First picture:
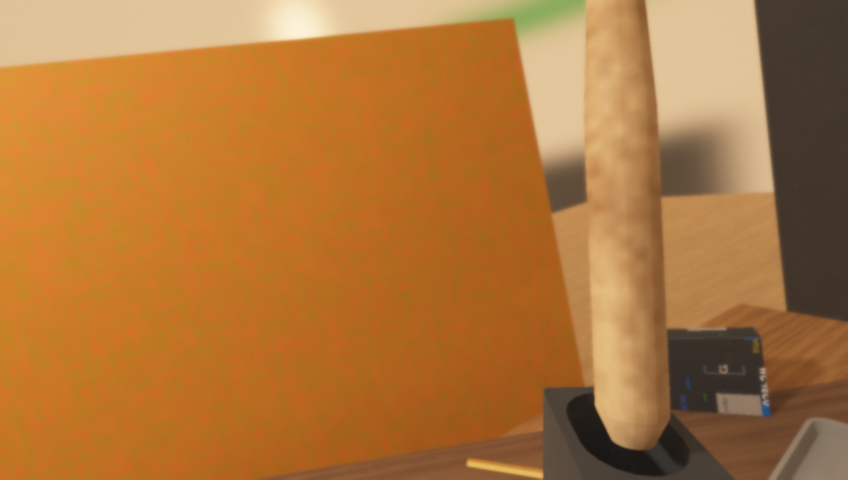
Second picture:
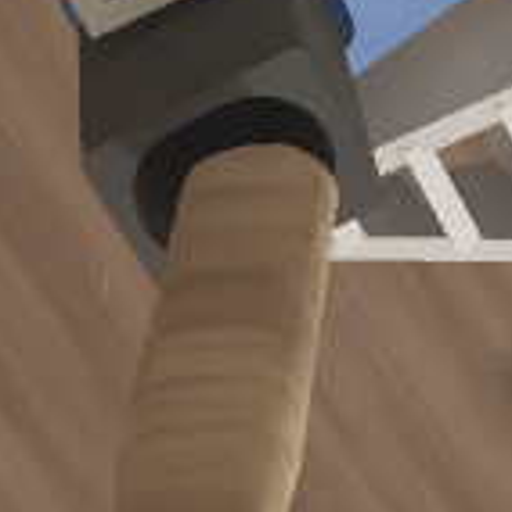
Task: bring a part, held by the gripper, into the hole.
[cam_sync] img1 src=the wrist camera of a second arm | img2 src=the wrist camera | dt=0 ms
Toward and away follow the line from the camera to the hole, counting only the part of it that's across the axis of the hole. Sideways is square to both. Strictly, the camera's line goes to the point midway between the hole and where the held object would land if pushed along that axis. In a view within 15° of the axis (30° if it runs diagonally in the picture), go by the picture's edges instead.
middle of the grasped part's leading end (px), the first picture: [631, 435]
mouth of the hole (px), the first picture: [622, 427]
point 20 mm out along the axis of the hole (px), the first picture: [628, 278]
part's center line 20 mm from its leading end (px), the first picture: [624, 272]
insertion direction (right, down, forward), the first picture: [0.05, 0.98, 0.17]
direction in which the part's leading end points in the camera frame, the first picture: [0.03, 1.00, -0.01]
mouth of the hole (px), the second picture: [234, 180]
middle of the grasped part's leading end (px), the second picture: [264, 170]
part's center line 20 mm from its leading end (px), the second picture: [239, 302]
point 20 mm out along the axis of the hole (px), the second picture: [251, 293]
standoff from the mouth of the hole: 1 mm
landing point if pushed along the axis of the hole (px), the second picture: [263, 166]
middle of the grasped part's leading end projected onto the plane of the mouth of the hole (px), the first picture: [631, 441]
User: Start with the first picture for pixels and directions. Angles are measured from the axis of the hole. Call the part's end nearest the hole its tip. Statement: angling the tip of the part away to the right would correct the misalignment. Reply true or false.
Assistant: false
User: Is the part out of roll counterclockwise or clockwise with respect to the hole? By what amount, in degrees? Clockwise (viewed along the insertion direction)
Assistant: clockwise, 20°
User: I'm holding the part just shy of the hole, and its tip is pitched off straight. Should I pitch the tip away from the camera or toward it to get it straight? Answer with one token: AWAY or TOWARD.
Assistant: AWAY
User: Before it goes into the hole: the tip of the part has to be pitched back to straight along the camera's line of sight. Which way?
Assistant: Away from the lens
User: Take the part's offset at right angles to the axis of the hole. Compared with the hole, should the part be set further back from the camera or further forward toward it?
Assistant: Further back
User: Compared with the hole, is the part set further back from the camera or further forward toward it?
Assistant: Further forward
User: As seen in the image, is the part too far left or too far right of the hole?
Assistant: Too far right
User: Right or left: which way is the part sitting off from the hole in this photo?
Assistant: right
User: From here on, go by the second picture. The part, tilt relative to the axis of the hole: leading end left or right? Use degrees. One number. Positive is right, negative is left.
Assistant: 10
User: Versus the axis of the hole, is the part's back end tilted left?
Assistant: yes
